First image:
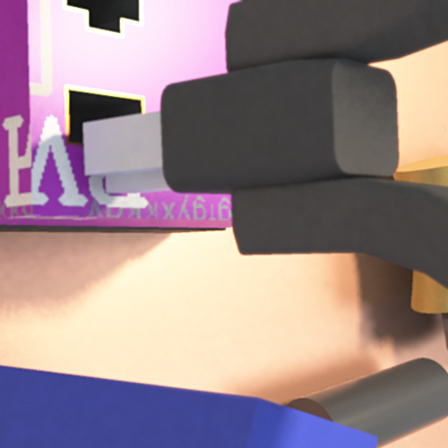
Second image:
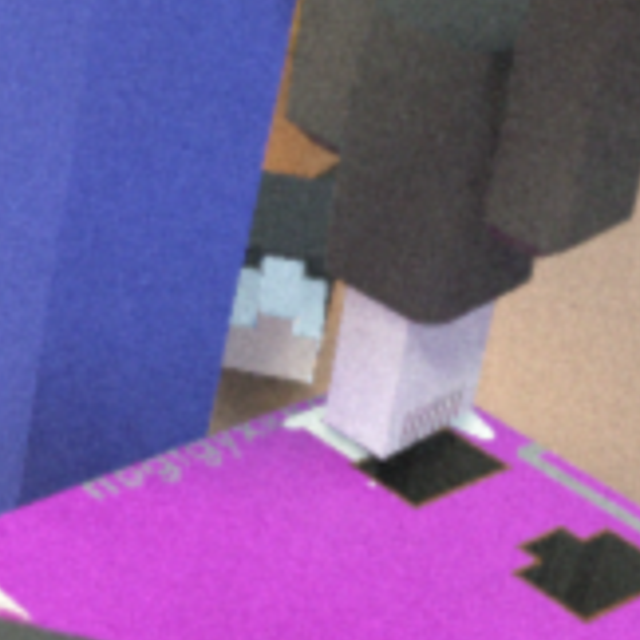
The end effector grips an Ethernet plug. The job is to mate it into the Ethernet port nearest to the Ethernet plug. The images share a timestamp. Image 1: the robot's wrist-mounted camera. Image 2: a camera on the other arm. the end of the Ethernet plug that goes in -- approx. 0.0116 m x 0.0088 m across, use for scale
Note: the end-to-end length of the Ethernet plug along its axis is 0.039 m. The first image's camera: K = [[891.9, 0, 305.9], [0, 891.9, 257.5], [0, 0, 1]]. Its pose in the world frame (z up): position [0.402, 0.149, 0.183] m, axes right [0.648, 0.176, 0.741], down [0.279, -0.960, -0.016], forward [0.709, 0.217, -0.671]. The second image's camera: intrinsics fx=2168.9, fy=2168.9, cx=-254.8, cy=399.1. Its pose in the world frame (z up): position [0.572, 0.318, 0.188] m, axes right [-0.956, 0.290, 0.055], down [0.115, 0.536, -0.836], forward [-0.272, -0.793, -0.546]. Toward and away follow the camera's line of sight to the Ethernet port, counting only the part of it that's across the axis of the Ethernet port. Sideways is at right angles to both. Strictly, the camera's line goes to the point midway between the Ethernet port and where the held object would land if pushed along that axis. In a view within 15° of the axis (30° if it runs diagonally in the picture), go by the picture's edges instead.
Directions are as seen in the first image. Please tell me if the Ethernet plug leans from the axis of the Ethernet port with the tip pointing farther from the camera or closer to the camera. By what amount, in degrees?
5° closer

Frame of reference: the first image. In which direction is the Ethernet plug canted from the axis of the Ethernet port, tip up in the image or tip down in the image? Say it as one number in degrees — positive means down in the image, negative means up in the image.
-1

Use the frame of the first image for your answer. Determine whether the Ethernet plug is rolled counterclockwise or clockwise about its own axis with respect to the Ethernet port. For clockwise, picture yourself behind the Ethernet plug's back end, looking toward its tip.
Counterclockwise

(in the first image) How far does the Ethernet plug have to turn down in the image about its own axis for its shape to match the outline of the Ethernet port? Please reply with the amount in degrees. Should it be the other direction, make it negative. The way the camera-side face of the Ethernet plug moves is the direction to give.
-2
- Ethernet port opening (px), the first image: (106, 119)
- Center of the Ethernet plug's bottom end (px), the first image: (117, 151)
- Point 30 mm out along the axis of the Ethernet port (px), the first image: (264, 87)
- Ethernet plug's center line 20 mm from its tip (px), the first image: (230, 137)
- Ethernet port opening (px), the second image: (431, 466)
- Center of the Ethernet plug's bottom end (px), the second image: (398, 417)
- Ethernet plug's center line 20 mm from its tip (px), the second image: (435, 223)
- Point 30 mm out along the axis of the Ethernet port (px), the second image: (516, 158)
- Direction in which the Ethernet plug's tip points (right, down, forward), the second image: [0.02, 0.81, 0.59]
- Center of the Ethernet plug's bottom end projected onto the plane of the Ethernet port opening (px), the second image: (392, 440)
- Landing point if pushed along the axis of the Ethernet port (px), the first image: (107, 153)

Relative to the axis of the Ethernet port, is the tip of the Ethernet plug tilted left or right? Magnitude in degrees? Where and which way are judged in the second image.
3° right
